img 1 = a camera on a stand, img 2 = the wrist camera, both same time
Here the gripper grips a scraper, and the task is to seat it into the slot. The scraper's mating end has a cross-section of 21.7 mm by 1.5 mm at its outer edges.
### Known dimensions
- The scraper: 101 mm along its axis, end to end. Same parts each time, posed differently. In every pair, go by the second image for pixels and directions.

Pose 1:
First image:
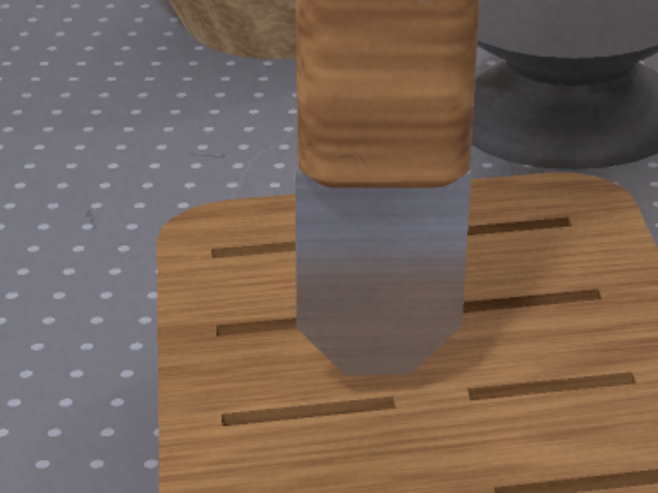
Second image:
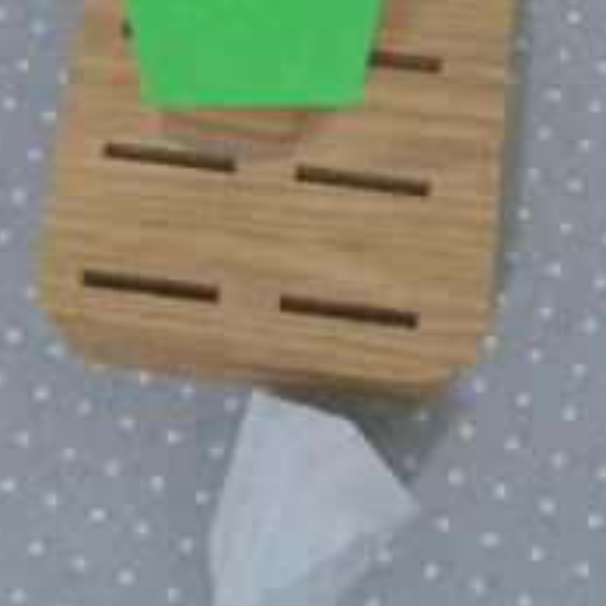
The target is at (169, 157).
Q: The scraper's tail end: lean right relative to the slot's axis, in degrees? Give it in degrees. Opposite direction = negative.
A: 3

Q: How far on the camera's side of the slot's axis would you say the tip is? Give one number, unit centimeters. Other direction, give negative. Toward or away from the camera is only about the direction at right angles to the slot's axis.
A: 0.2

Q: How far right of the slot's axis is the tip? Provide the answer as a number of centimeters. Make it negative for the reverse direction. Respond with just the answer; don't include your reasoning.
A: 0.9

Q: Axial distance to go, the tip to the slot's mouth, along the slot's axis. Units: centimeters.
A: 0.5 cm

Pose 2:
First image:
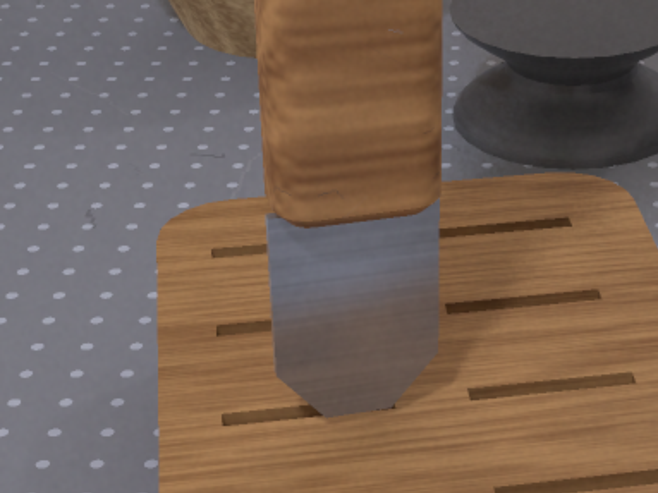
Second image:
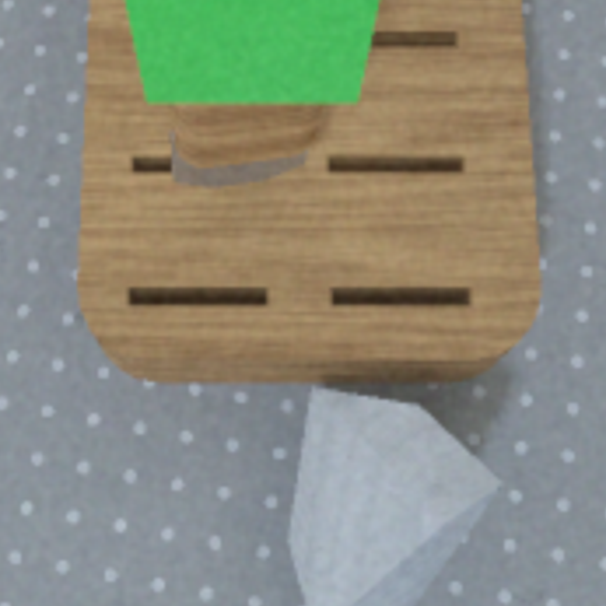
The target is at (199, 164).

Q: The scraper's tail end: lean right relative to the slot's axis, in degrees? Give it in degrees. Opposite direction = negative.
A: 2

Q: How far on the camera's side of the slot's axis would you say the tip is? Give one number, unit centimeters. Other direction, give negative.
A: 0.4

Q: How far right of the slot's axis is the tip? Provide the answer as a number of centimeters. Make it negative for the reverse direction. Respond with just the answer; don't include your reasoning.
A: 0.6

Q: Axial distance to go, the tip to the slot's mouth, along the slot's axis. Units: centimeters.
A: 0.2 cm

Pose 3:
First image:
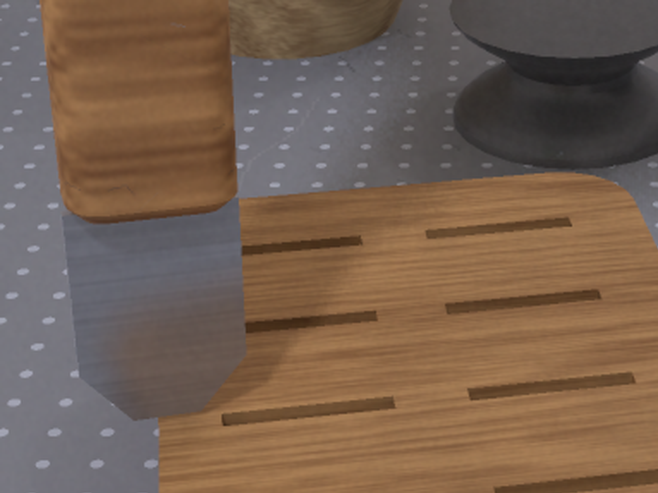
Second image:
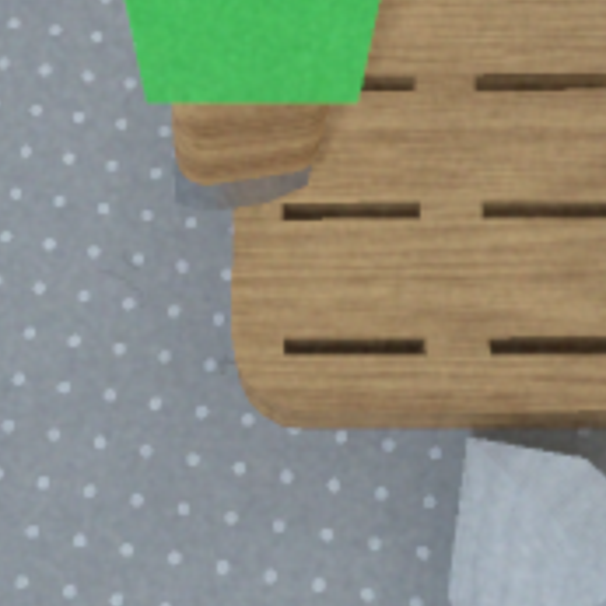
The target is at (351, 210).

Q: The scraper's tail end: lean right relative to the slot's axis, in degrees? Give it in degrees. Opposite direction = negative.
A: 3

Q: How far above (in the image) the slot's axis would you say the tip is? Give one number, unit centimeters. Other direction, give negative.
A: 0.1

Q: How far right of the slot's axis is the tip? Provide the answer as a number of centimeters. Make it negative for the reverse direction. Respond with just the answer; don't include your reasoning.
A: -1.9

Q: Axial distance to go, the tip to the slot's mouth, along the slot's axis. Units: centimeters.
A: 0.1 cm

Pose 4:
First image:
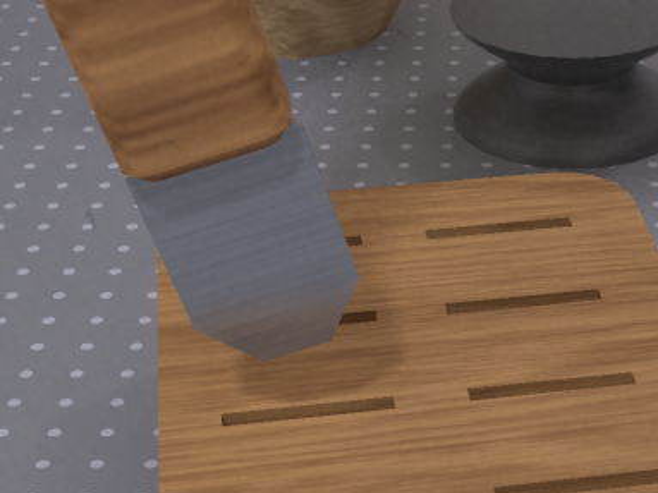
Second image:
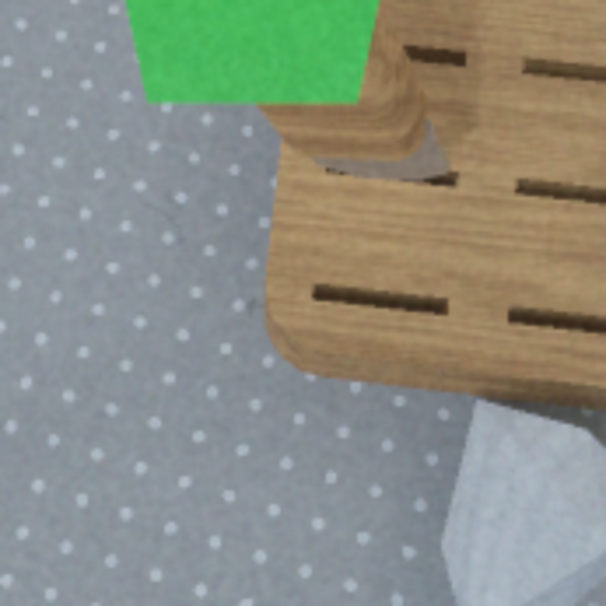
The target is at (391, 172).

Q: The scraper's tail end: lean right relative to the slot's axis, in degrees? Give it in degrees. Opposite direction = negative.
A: -14

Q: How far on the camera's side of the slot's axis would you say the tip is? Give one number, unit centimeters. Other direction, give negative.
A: 0.5

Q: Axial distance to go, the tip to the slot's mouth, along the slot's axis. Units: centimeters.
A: 1.3 cm

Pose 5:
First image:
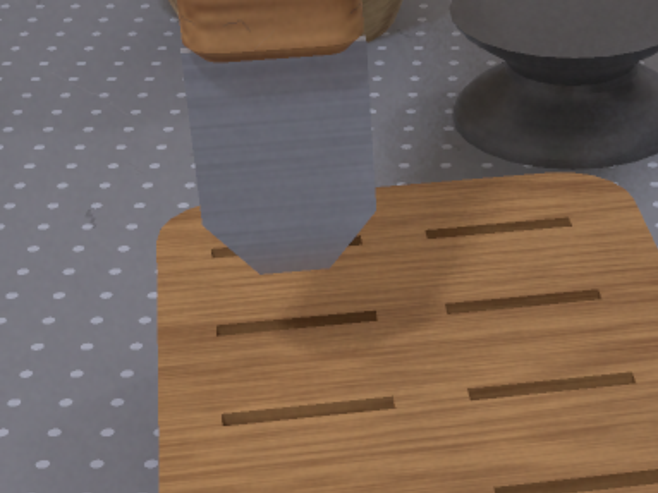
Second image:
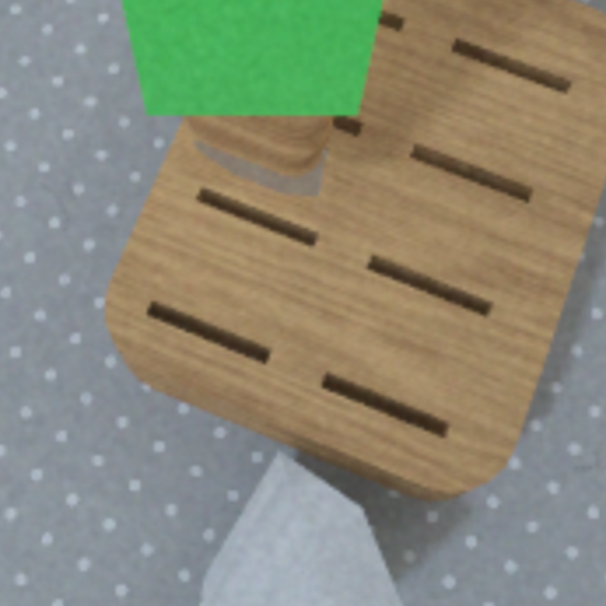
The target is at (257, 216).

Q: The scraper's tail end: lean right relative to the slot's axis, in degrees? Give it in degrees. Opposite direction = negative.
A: 0

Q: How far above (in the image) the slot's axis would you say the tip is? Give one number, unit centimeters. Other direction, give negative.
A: 0.1

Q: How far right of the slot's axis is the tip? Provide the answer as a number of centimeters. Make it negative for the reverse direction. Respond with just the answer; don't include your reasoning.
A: 0.0

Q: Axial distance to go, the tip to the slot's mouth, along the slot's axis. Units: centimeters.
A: 2.2 cm

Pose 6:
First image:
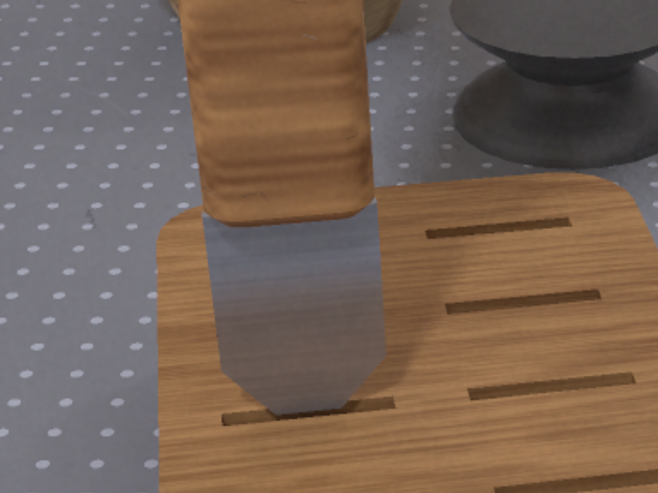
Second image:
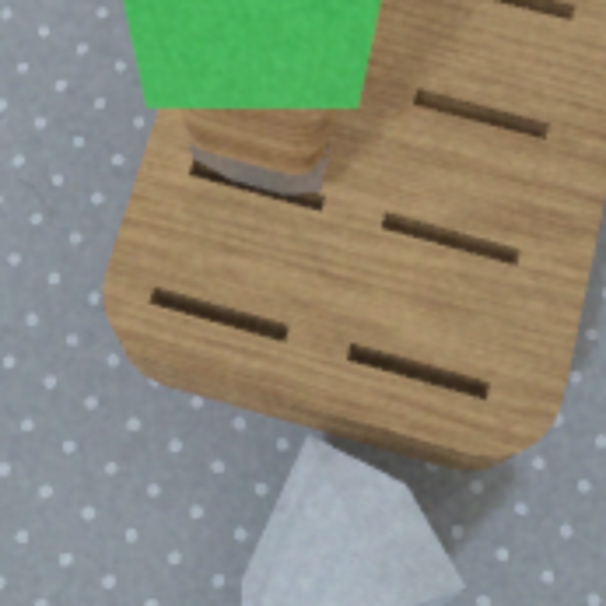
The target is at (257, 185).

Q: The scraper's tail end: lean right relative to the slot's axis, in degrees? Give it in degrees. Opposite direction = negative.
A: 0

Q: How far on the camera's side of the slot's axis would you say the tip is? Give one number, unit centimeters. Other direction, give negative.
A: 0.0

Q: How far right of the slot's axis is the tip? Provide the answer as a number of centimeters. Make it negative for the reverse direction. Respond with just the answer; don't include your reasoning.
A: 0.0

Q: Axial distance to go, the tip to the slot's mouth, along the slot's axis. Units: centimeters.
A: 0.0 cm
